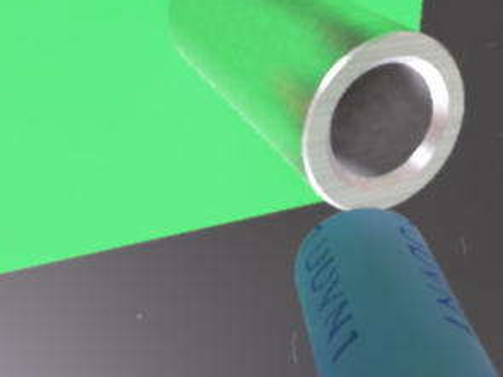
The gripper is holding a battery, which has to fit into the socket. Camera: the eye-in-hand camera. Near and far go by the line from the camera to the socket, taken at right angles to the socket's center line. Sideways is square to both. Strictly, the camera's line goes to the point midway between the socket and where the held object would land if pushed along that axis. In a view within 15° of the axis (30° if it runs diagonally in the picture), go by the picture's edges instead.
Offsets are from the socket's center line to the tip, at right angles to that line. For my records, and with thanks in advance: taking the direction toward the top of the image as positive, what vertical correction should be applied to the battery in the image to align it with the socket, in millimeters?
+14.3 mm
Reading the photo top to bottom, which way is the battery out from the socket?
Toward the bottom
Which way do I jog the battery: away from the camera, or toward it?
away
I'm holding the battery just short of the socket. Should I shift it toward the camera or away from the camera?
I should shift it away from the camera.
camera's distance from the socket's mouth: 9.5 cm
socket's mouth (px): (389, 125)
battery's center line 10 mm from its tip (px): (387, 334)
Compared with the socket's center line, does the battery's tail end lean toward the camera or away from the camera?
toward
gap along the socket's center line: 13.4 mm
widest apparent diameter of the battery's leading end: 134 px
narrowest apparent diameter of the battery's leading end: 113 px
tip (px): (360, 264)
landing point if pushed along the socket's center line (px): (299, 199)
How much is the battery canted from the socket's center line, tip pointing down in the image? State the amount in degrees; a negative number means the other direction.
-13.5
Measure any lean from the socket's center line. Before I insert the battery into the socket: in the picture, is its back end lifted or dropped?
Dropped
